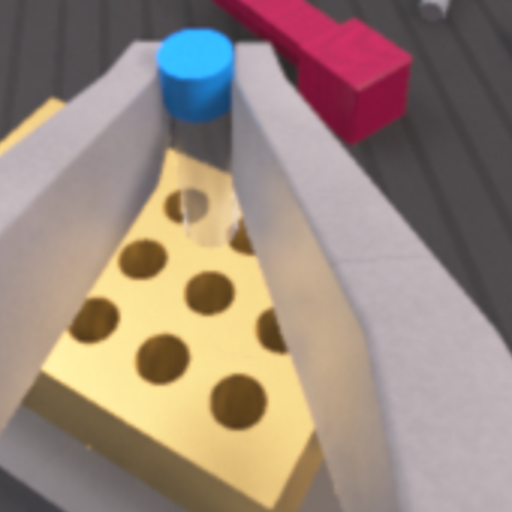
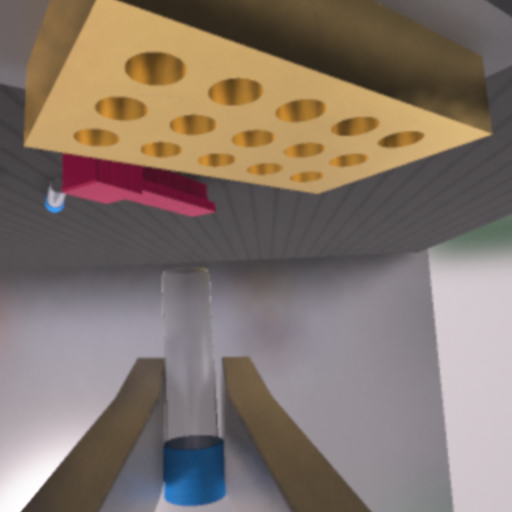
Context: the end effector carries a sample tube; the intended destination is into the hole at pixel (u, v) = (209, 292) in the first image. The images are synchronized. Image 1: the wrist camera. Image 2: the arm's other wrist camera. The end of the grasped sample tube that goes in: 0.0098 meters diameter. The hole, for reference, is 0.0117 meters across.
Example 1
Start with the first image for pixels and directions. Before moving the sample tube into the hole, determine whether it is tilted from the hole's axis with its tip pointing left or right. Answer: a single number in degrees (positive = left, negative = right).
-2
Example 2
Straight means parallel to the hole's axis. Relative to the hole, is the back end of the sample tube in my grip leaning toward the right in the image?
No
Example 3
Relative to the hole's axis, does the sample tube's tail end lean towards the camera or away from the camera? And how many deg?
towards, 1 deg
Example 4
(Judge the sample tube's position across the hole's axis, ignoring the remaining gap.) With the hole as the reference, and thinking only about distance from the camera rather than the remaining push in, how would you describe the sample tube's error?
Closer to the camera than the target
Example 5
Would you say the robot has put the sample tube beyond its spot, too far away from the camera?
No
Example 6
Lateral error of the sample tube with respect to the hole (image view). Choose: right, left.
Right
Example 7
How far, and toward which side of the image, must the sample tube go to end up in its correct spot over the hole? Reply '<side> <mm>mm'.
left 1.2mm
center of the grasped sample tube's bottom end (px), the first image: (211, 227)
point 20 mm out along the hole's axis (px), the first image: (206, 233)
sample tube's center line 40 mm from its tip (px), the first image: (195, 64)
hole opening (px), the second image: (193, 125)
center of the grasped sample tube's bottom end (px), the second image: (185, 270)
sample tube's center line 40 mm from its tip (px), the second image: (194, 480)
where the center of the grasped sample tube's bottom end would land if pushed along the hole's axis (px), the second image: (181, 101)
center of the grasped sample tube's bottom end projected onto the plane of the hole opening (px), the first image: (218, 344)
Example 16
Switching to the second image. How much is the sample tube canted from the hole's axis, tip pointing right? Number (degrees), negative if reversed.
-1
